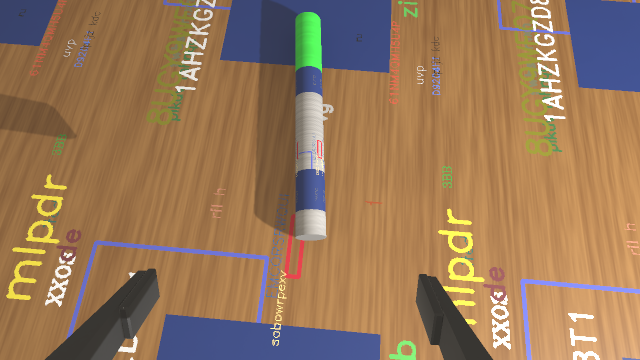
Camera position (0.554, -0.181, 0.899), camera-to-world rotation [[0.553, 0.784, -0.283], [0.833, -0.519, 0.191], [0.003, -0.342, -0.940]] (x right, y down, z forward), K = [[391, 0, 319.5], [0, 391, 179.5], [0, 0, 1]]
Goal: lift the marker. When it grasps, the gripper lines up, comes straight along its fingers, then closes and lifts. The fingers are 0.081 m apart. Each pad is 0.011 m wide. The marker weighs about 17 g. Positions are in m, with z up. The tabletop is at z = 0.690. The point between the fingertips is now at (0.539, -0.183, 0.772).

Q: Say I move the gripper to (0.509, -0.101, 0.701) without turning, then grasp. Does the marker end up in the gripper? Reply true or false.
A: false
